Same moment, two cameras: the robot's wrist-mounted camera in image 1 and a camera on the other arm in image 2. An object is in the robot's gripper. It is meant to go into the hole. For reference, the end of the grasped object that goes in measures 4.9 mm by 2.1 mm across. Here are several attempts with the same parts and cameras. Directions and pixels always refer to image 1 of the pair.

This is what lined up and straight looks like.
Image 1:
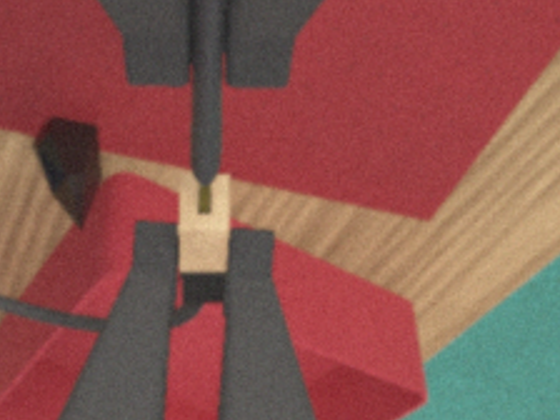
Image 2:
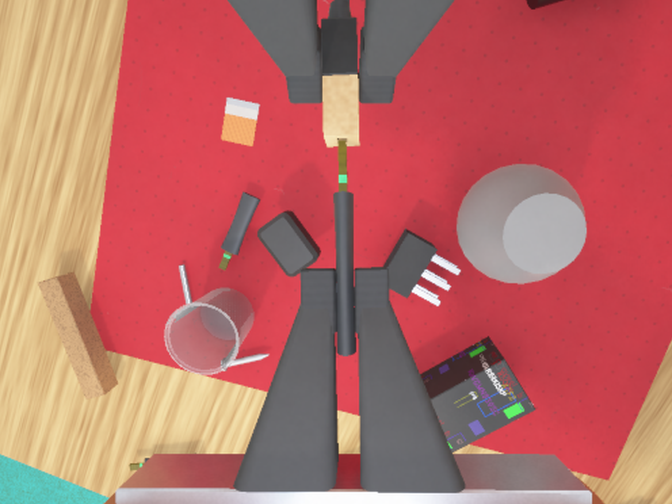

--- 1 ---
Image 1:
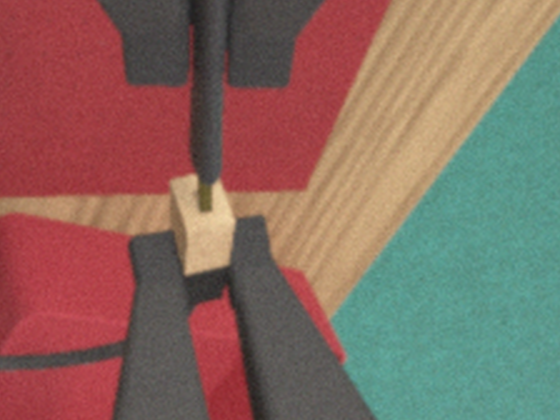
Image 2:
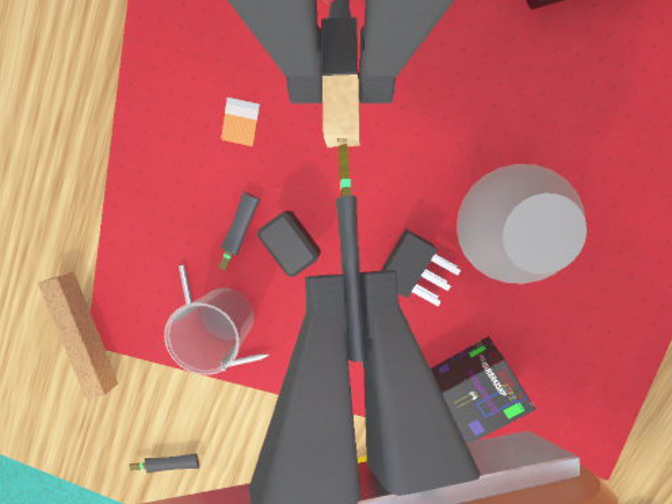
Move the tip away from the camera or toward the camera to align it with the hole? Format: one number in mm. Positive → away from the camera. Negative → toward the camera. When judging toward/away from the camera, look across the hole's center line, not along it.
1.2

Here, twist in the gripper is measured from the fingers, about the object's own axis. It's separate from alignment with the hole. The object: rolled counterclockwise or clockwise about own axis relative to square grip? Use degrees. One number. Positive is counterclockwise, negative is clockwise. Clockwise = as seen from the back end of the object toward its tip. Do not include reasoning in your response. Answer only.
9.0

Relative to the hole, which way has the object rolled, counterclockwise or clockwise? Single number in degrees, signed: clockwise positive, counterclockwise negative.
8.8

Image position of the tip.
[204, 200]

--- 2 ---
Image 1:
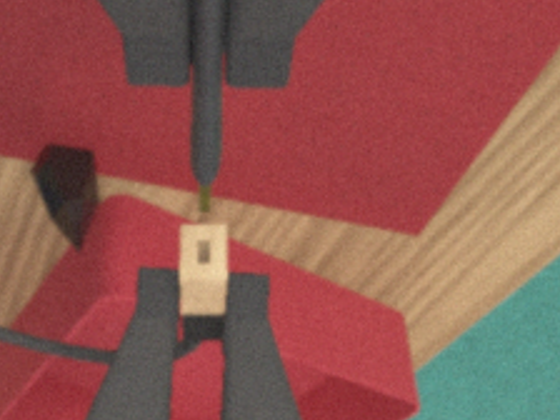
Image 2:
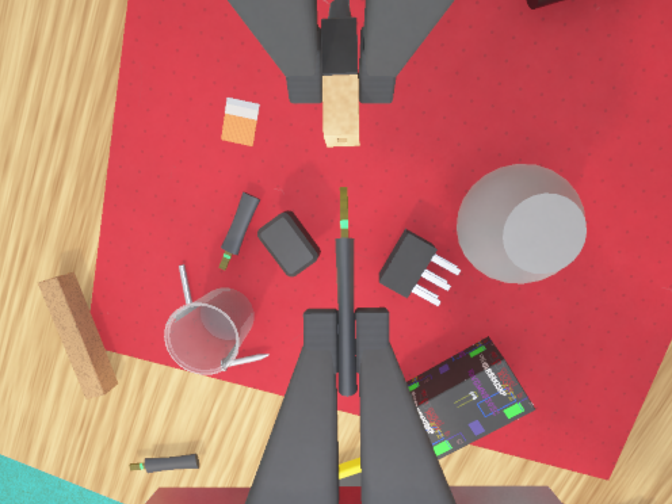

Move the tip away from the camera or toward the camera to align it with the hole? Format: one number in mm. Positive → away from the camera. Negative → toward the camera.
-3.4

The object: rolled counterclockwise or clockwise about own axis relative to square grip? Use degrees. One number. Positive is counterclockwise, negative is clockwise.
0.0

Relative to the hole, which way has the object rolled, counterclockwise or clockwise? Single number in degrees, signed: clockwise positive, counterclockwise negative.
1.0

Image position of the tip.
[204, 200]
